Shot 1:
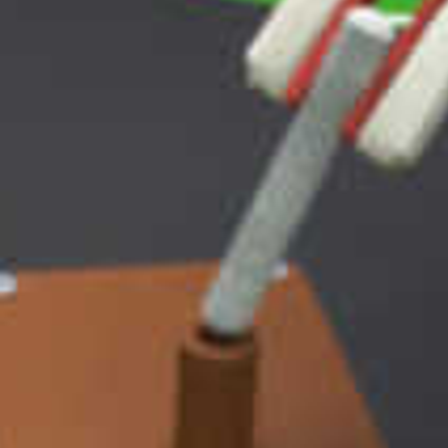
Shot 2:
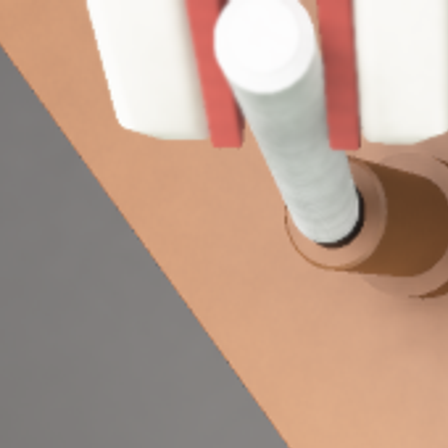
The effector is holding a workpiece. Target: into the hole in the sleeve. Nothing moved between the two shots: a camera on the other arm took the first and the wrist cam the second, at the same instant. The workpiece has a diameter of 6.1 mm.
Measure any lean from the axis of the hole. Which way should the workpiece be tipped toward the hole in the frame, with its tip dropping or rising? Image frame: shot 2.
rising
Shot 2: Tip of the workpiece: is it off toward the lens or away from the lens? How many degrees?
Away from the lens, 16.7°
